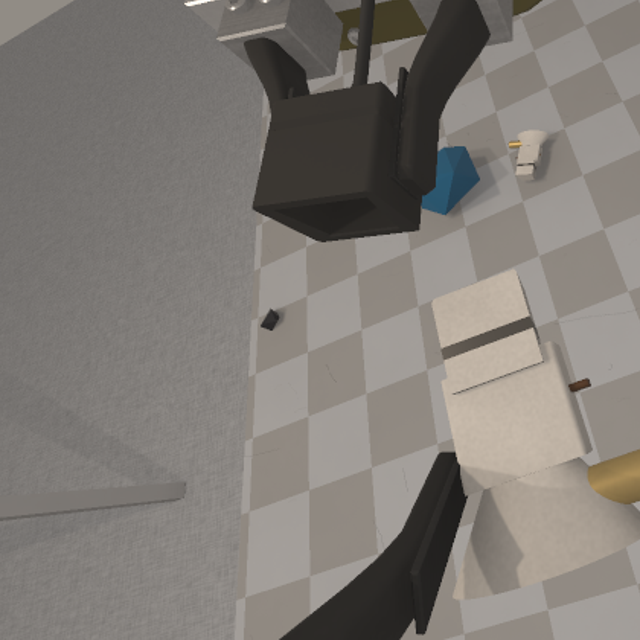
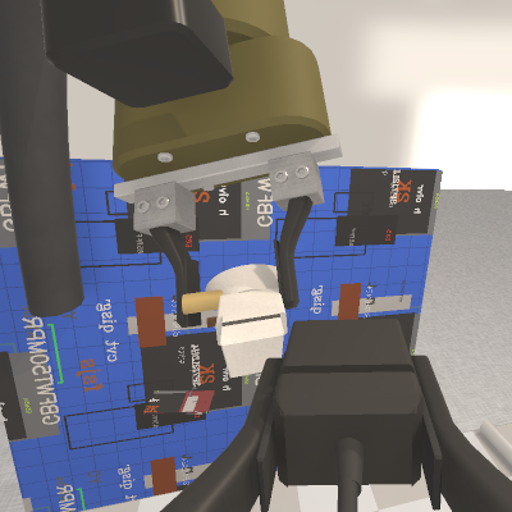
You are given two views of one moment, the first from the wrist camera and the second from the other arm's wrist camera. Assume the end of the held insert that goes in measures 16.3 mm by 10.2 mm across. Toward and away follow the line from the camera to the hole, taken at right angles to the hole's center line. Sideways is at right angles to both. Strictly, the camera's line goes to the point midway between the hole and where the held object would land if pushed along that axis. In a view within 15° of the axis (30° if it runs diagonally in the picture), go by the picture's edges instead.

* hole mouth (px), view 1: (341, 219)
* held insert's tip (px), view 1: (483, 291)
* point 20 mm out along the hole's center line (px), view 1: (327, 325)
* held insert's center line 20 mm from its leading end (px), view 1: (510, 395)
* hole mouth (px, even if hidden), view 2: (346, 354)
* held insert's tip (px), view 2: (254, 356)
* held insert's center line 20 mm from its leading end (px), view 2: (251, 319)
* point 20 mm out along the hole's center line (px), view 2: (345, 309)
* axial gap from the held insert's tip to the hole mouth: 14 mm
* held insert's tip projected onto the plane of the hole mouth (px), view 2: (239, 394)
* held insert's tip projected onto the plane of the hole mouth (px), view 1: (484, 225)
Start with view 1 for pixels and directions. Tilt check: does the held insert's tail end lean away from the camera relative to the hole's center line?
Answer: no
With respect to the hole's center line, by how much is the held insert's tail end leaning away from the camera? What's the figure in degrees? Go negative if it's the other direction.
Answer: -8.9
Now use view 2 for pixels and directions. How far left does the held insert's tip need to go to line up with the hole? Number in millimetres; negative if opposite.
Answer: -22
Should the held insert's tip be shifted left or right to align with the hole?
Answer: right
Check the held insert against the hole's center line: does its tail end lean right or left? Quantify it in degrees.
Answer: left, 15.7°
